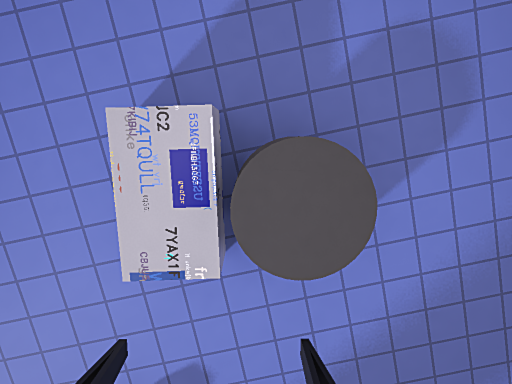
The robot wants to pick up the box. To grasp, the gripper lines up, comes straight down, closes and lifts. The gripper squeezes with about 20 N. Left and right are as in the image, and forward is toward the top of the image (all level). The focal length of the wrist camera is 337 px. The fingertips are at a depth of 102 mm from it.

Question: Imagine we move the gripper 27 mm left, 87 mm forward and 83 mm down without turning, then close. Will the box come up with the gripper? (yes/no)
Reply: no

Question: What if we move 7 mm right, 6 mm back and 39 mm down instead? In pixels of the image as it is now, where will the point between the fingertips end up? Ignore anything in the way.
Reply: [239, 301]

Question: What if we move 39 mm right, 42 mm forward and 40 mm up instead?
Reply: [423, 261]

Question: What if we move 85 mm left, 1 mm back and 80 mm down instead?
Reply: [69, 257]
